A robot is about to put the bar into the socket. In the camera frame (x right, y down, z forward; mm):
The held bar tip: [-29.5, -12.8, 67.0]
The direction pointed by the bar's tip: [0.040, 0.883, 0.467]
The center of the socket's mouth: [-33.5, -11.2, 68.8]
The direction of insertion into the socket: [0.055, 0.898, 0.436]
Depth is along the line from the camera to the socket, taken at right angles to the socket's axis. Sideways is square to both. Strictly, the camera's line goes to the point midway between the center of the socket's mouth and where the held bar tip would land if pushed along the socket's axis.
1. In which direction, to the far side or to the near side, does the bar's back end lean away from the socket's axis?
near side

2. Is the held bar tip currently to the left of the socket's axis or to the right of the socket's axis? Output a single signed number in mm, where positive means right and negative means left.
3.2

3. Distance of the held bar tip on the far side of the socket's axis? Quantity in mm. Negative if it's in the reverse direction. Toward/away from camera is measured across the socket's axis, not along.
-2.6
